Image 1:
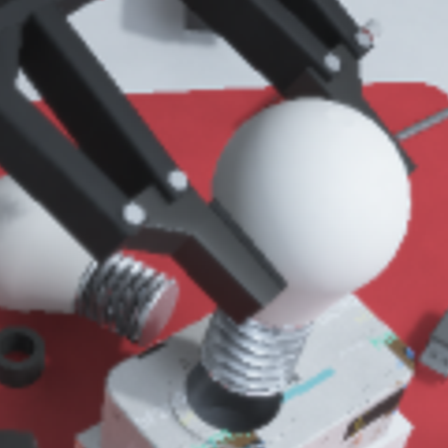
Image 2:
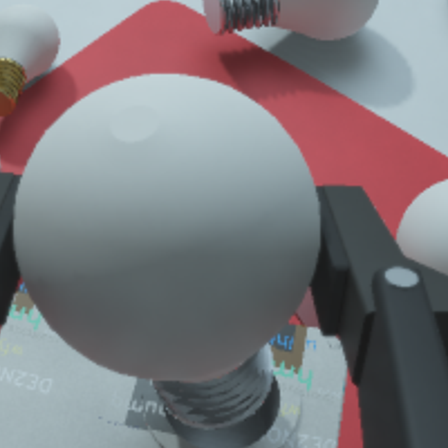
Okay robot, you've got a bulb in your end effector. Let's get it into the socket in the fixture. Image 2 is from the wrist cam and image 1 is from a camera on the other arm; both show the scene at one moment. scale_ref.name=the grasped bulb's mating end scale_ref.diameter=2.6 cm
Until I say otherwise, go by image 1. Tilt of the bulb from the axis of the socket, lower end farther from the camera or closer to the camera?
Closer
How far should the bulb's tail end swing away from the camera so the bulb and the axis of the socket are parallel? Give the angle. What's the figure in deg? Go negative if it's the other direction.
-9.7
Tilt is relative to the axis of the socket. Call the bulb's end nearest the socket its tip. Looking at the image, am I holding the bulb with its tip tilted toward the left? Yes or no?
Yes
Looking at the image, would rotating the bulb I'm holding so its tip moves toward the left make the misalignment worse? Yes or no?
Yes
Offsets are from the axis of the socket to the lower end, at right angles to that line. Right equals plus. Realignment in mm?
-1 mm
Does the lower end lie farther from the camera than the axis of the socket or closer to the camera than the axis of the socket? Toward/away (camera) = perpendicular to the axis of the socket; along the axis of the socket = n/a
Farther
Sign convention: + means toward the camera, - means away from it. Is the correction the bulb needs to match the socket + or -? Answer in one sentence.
The correction is +.
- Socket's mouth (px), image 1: (234, 392)
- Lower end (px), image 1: (244, 363)
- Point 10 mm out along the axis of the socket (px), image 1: (239, 369)
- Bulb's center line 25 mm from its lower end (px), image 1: (272, 294)
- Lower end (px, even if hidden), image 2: (214, 377)
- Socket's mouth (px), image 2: (221, 395)
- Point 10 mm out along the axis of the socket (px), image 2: (224, 378)
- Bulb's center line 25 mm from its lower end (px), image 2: (196, 322)
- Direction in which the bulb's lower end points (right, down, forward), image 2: [0.14, 0.66, 0.74]
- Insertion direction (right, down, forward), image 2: [-0.06, 0.64, 0.76]
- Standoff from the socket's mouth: 0.011 m
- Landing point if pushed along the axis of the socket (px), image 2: (211, 395)
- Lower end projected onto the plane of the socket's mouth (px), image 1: (239, 387)
